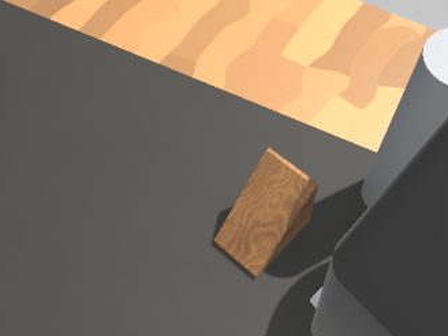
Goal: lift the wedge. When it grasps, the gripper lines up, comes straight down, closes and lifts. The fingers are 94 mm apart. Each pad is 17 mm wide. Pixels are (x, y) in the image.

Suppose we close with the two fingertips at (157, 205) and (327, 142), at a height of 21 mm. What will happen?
It slips out as the fingers close.
